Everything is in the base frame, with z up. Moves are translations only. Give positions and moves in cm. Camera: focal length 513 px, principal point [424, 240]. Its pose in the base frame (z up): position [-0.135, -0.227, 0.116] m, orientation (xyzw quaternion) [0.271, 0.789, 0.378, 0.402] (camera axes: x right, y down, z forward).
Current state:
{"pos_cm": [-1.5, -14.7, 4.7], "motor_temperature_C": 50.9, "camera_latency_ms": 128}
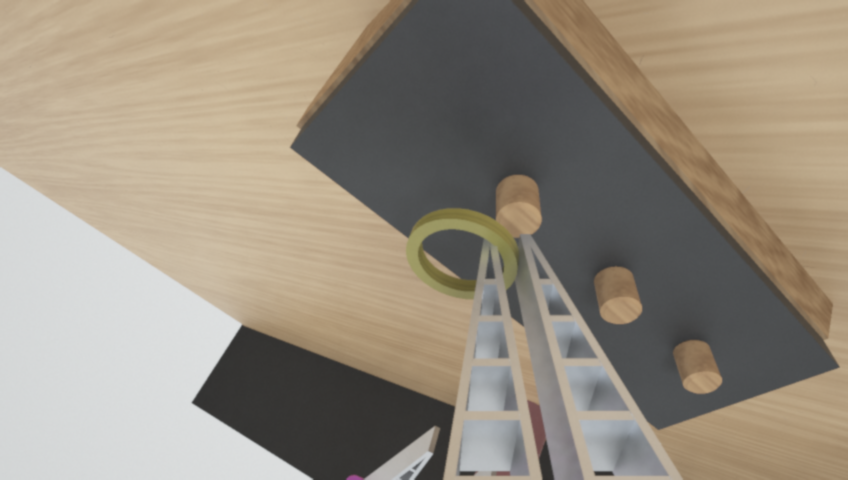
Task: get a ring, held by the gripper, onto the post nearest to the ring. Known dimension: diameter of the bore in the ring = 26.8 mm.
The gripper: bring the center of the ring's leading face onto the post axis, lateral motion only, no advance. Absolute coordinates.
[-2.5, -13.4, 4.1]
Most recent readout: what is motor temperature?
50.9 C
